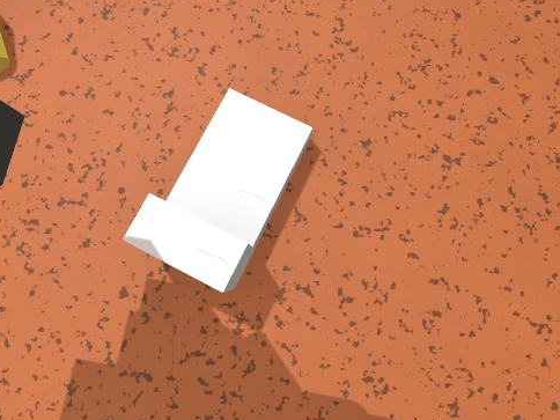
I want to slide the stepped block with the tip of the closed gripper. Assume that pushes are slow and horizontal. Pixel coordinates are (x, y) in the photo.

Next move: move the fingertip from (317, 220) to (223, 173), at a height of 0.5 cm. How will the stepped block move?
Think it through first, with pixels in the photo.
In the photo, it goes mostly left.
The center of mass is at (222, 200).
The push's line passes above the center of mass.
Pushing left, above the center of mass, turns it counterclockwise.
Answer: It slides, and turns counterclockwise by about 35° (seen from above).
